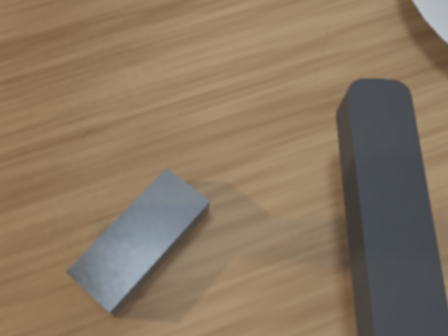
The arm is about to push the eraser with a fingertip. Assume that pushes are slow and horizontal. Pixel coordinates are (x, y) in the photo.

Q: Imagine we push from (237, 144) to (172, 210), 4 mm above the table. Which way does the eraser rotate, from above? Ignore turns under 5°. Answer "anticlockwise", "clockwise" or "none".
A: none
